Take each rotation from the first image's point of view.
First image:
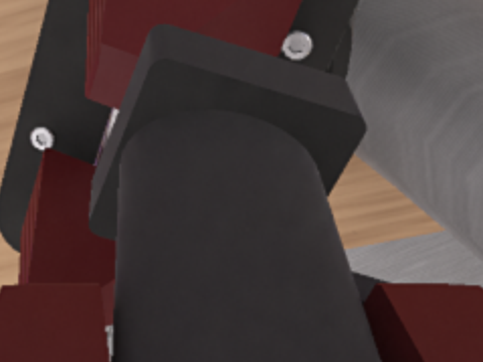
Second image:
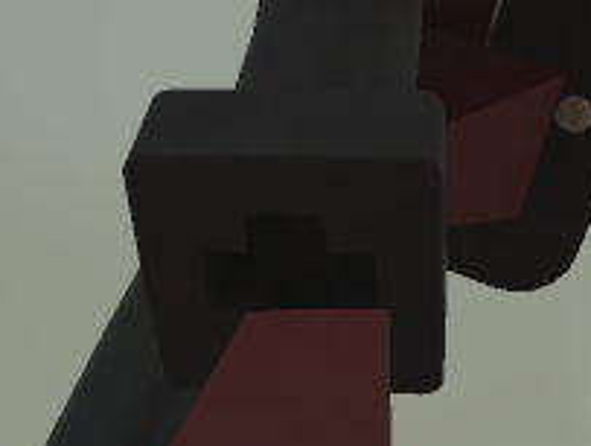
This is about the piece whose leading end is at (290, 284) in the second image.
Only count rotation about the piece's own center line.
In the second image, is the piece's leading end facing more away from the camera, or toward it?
toward

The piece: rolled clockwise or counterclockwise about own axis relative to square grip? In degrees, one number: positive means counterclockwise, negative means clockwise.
-15

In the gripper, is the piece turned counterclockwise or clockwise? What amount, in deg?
15° clockwise
